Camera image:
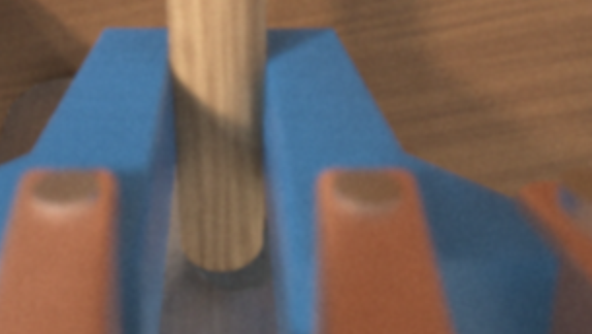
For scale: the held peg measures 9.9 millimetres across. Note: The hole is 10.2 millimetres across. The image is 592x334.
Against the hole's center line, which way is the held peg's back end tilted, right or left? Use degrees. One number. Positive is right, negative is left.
-6.1
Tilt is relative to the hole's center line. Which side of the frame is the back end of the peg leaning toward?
Left
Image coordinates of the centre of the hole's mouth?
(236, 248)
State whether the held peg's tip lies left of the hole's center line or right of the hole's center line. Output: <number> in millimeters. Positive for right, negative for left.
-2.0
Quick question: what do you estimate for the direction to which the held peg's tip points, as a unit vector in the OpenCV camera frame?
[0.02, 0.86, 0.51]
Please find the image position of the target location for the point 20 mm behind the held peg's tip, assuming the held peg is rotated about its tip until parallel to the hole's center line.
(234, 132)
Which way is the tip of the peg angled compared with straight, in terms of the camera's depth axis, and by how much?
Toward the camera, 9.5°
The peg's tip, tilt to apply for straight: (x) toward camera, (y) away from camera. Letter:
y
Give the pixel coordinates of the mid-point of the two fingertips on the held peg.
(219, 91)
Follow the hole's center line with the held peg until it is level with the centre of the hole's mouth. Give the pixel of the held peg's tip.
(219, 250)
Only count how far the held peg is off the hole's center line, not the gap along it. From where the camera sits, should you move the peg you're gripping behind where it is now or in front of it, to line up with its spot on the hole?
Behind
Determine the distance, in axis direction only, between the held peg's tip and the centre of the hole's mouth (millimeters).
3.0 mm
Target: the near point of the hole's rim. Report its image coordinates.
(231, 286)
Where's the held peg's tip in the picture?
(221, 237)
